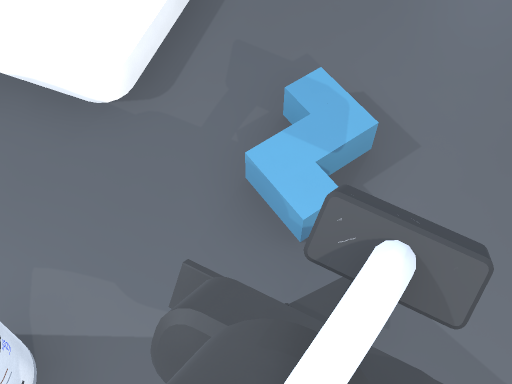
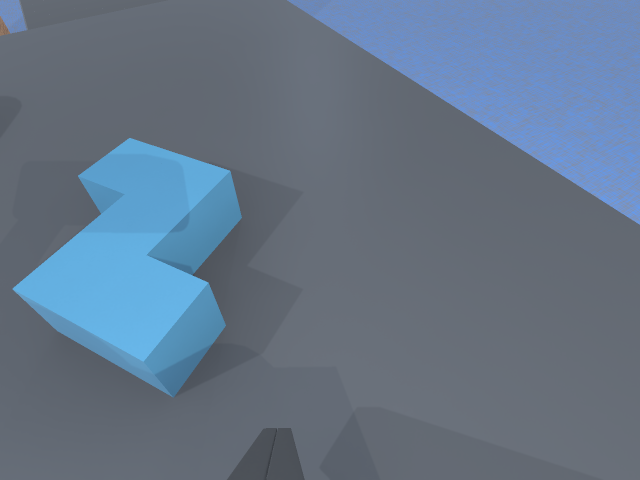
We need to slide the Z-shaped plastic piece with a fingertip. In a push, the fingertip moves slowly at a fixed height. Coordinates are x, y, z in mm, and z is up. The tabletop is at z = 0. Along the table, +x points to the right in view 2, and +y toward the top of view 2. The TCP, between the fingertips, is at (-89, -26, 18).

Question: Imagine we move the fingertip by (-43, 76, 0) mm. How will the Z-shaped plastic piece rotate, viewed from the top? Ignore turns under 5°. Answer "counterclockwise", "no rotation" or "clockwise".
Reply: counterclockwise
